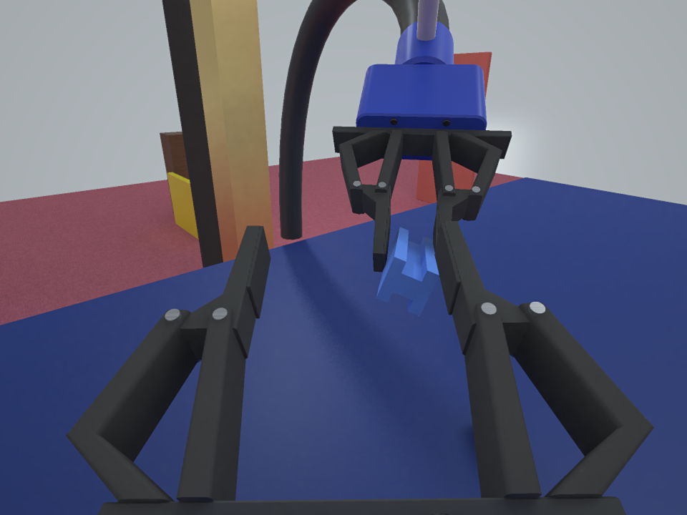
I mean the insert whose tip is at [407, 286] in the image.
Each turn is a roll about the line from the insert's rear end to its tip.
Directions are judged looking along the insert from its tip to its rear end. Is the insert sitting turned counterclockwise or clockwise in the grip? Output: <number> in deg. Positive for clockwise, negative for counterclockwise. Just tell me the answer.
19

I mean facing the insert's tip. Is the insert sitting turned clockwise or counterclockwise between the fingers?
clockwise

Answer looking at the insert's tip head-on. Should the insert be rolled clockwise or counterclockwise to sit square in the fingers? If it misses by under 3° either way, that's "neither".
counterclockwise

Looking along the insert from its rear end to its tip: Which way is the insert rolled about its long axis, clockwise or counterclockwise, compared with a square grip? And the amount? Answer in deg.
19° counterclockwise
